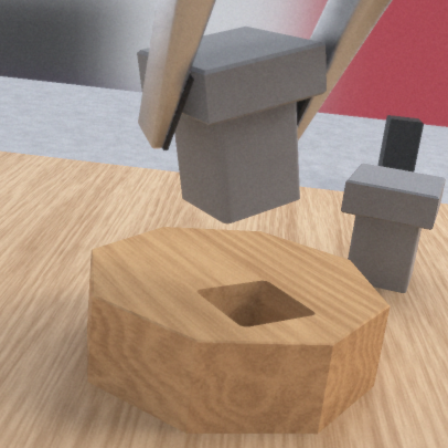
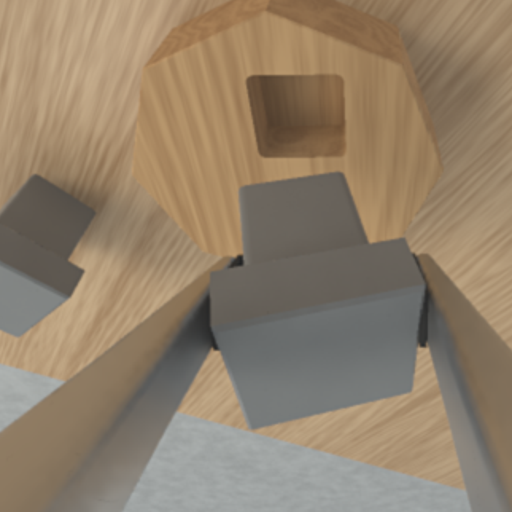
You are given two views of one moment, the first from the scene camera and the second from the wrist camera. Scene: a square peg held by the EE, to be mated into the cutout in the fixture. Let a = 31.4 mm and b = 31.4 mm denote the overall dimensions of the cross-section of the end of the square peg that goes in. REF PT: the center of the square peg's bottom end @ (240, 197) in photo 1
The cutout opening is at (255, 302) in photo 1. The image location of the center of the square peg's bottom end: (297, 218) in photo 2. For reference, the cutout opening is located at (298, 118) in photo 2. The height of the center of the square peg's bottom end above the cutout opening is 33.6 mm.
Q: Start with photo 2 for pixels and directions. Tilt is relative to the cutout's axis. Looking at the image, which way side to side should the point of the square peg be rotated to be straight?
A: Right
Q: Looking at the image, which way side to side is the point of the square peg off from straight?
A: Left
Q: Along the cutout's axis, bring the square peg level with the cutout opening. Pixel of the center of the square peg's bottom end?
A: (305, 156)
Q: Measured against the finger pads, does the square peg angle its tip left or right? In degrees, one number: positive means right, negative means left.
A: -13
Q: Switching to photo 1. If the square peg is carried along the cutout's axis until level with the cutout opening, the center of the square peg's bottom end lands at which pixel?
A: (229, 285)
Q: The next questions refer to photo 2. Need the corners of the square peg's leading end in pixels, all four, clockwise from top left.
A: (236, 186), (345, 170), (348, 246), (254, 262)
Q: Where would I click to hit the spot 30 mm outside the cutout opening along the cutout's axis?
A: (289, 171)
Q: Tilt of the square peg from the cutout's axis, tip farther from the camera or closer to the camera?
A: Farther
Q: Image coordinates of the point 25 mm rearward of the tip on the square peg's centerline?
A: (310, 278)
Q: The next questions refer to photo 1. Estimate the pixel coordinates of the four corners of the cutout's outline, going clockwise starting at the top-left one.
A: (193, 290), (265, 279), (318, 314), (242, 328)
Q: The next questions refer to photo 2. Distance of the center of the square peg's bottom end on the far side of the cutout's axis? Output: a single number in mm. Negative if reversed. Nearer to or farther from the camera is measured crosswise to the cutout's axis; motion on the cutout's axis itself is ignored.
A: 14.9
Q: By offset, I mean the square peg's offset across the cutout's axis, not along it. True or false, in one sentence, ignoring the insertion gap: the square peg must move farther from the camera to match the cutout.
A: False, it must not move farther from the camera.
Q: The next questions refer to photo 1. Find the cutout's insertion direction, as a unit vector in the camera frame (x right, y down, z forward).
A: [-0.10, 0.93, 0.35]
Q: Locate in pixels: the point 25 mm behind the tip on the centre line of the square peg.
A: (234, 129)
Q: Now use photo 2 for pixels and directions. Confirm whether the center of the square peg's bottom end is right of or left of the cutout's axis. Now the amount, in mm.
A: 4.2 mm right
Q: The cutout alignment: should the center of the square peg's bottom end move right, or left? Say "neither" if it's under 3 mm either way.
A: Left
